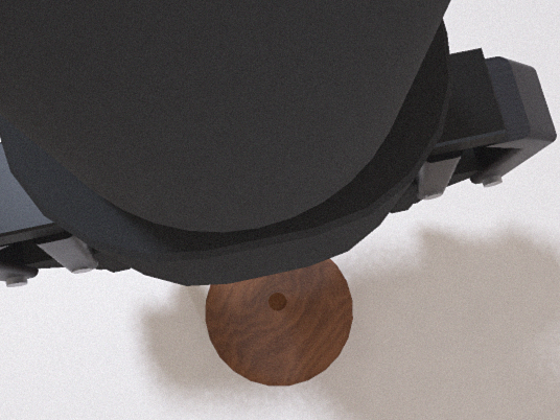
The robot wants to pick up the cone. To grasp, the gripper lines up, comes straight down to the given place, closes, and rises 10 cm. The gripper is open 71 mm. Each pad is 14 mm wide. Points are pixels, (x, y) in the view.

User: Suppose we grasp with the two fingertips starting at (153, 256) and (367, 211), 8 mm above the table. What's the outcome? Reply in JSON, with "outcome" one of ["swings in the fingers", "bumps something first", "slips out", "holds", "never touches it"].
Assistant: {"outcome": "slips out"}
